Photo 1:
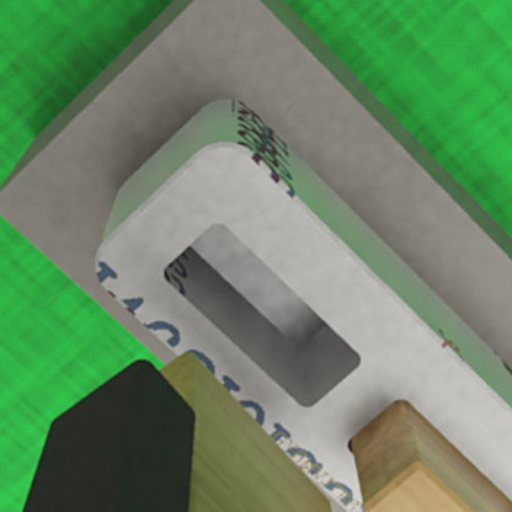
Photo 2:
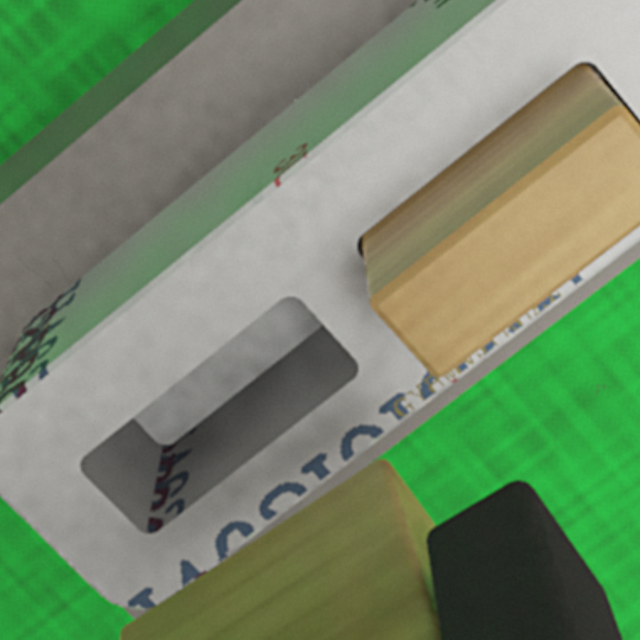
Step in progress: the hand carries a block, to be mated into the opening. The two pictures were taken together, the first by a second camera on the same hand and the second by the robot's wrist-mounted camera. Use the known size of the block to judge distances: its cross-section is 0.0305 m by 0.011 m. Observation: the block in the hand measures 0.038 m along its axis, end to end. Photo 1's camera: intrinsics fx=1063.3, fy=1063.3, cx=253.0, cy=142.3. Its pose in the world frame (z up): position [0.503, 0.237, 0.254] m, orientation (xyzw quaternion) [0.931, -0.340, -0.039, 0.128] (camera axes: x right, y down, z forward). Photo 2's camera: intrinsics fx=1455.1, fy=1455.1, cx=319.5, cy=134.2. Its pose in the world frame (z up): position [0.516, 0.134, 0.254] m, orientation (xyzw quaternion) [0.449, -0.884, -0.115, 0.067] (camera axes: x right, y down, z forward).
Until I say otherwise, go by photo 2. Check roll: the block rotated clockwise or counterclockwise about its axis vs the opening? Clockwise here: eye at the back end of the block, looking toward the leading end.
Clockwise
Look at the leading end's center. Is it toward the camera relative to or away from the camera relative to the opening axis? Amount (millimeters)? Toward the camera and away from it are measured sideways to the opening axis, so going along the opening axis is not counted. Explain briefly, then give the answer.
Photo 2: leading end at (281, 582), opening at (218, 417)
Photo 1: leading end at (229, 448), opening at (263, 317)
Let g be the gap along the axis, d the offset away from photo 2's camera, and s the offset to the right in photo 2
s ≈ 7.5 mm
In photo 2 it looks 14.6 mm out along the axis: 0.45 g + 0.89 d - 0.05 s = 14.6
In photo 1 it looks -5.3 mm across the axis (right is positive): -1.0 d - 0.06 s = -5.3
Solving: g = 23.7 mm, d = 4.8 mm
Final answer: Away, 4.8 mm
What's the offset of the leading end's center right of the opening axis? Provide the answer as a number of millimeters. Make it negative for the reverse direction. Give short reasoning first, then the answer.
Leading end at (281, 582), opening at (218, 417)
Gap along the axis ≈ 23.7 mm
Pushed straight in, it lands at (283, 462)
Its miss has a component of 68.4 px right
Scale that way ≈ 9.07 px/mm
Offset = 68.4 / 9.07 = 7.5 mm
Final answer: +7.5
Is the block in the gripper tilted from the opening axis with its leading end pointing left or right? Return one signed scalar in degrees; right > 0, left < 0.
-4
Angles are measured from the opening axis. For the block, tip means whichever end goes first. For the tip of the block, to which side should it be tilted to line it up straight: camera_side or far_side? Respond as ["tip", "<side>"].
["tip", "camera_side"]
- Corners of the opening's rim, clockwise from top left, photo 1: (158, 273), (218, 218), (365, 360), (306, 411)
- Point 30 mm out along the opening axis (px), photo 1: (269, 421)
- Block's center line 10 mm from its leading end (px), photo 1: (233, 498)
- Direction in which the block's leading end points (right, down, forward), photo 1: [-0.06, -0.33, 0.94]
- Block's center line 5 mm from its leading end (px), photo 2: (284, 610)
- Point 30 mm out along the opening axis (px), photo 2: (200, 568)
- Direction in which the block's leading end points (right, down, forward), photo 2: [-0.09, -0.22, 0.97]
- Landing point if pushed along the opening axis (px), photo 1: (230, 363)
